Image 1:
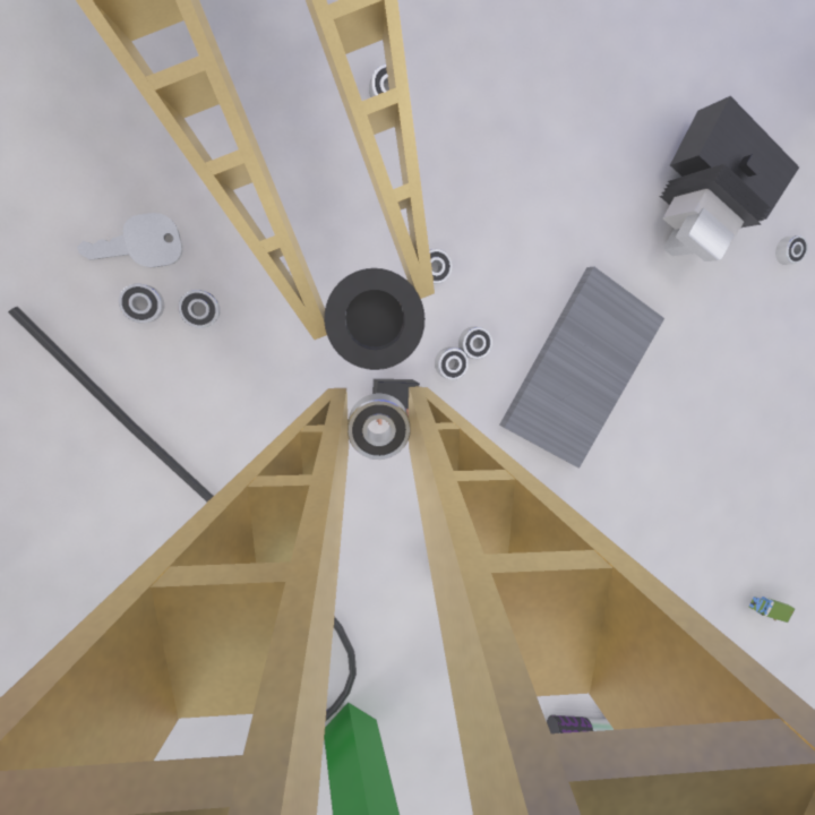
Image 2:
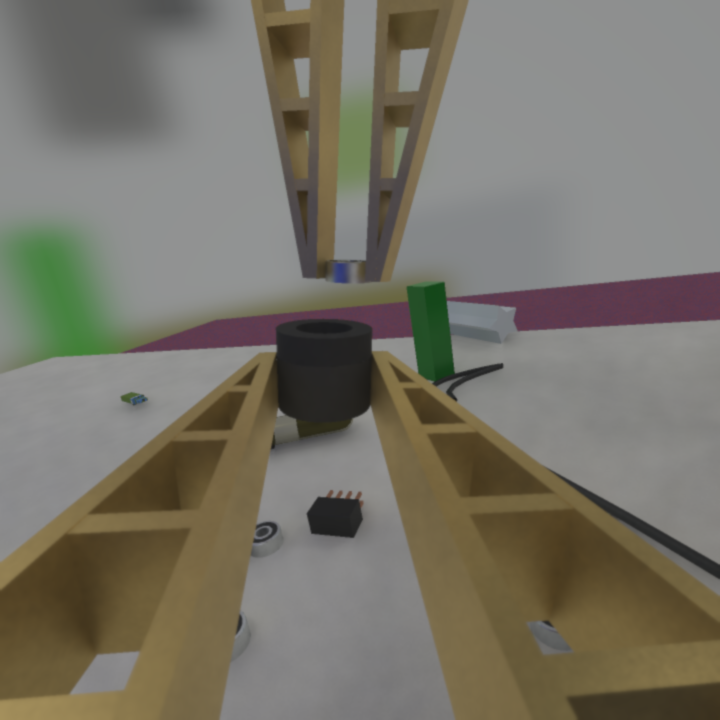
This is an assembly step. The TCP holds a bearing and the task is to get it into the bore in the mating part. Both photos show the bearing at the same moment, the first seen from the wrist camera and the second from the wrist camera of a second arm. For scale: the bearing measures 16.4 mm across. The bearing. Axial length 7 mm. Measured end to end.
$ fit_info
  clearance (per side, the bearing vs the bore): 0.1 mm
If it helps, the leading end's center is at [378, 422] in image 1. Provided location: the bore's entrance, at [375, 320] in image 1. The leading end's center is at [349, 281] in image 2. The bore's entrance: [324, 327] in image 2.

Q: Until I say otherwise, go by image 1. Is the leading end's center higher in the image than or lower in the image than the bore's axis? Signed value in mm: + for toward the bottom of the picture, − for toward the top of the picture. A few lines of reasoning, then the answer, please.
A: Leading end at [378, 422], bore at [375, 320]
Gap along the axis ≈ 11.2 mm
Pushed straight in, it lands at [377, 411]
Its miss has a component of 91.1 px toward the bottom of the picture
Scale that way ≈ 3.44 px/mm
Offset = 91.1 / 3.44 = 26.5 mm
Answer: 26.5
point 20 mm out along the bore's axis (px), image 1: [376, 328]
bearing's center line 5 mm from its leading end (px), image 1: [378, 428]
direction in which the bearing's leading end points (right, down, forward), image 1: [-0.08, -0.27, 0.96]
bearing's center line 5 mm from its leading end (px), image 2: [349, 266]
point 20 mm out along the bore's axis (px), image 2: [324, 257]
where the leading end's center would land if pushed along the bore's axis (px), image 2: [348, 313]
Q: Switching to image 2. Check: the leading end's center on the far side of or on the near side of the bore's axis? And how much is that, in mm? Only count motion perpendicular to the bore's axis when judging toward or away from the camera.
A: 25.3 mm to the far side
